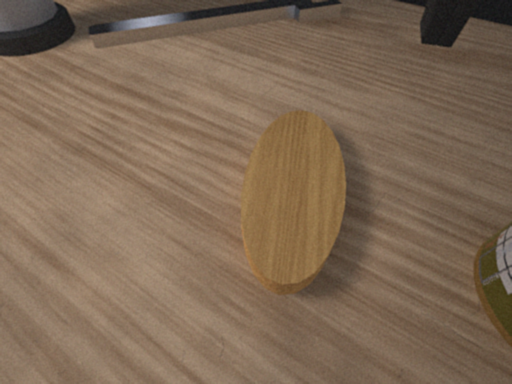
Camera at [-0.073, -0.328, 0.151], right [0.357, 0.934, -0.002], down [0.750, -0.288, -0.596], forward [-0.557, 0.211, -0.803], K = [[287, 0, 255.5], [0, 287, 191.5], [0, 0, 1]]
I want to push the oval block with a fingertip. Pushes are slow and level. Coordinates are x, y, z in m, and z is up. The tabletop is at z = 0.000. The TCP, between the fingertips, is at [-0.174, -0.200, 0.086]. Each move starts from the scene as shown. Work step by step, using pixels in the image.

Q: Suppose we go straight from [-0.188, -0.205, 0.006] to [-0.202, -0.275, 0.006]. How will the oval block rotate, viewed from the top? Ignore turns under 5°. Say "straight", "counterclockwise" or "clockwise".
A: Center of mass: [293, 186]
Path: [359, 142] to [261, 154]
Looking along the push, its line passes 0.033 m right of the center of mass.
Pushing on the right turns it counterclockwise.
Answer: counterclockwise

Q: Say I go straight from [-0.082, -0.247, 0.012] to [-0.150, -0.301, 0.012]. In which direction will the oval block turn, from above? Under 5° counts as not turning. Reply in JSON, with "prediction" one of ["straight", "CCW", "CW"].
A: Center of mass: [293, 186]
Path: [413, 304] to [253, 220]
Looking along the push, its line passes 0.036 m left of the center of mass.
Pushing on the left turns it clockwise.
Answer: {"prediction": "CW"}

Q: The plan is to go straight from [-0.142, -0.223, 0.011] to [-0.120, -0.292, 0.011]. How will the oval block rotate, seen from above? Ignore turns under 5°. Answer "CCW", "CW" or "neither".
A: Center of mass: [293, 186]
Path: [379, 193] to [290, 264]
Looking along the push, its line passes 0.037 m left of the center of mass.
Pushing on the left turns it clockwise.
Answer: CW

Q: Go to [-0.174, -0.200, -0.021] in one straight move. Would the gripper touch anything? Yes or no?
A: Path of the gripper's tip: [434, 34] to [365, 178]
Height above the table: 0.086 m to -0.021 m
After 0.086 m, a finger hits the table at [376, 149].
Answer: Yes

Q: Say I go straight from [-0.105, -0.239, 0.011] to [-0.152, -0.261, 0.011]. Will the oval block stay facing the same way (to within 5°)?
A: Center of mass: [293, 186]
Path: [394, 255] to [314, 198]
The line of the push goes through the center of mass.
That leaves almost no lever to turn it.
Answer: Yes.

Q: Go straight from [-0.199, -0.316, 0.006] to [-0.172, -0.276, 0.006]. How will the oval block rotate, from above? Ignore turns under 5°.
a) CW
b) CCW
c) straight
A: Center of mass: [293, 186]
Path: [205, 173] to [277, 186]
The line of the push goes through the center of mass.
That leaves almost no lever to turn it.
Answer: c
